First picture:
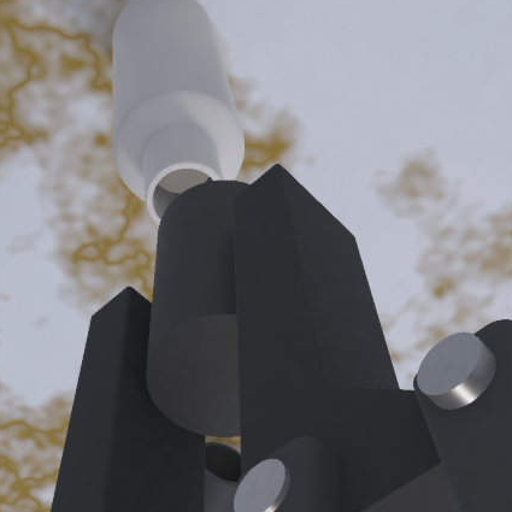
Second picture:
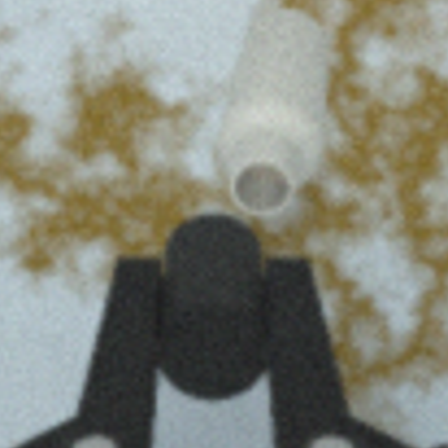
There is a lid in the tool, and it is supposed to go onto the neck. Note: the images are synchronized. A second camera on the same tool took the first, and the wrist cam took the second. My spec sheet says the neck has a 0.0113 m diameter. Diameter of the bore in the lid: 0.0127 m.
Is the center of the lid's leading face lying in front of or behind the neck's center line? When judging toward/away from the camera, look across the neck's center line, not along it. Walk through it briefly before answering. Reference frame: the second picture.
The second picture: leading end at (213, 256), neck at (261, 188)
The first picture: leading end at (223, 236), neck at (186, 199)
Let g be the gap along the axis, d the offset away from the second picture's camera, and s the offset to the right in the second picture
s ≈ -5.6 mm
In the second picture it looks 11.8 mm out along the axis: 0.44 g + 0.9 d + 0.03 s = 11.8
In the first picture it looks 4.9 mm out along the axis: 0.43 g - 0.8 d + 0.42 s = 4.9
Solving: g = 21.8 mm, d = 2.6 mm
=> Behind
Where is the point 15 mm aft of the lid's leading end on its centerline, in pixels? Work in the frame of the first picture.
(224, 311)
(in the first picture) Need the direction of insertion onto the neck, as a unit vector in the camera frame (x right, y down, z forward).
[-0.06, -0.51, 0.86]
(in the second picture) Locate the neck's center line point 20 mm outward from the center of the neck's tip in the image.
(252, 244)
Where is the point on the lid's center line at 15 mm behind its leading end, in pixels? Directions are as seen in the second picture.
(213, 308)
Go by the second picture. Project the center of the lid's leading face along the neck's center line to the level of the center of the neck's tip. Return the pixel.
(227, 194)
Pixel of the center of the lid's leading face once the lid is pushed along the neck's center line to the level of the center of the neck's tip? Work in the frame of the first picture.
(209, 163)
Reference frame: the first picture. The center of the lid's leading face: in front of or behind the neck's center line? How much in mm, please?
4.7 mm in front
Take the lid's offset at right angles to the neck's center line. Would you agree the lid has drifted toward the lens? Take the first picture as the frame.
Yes
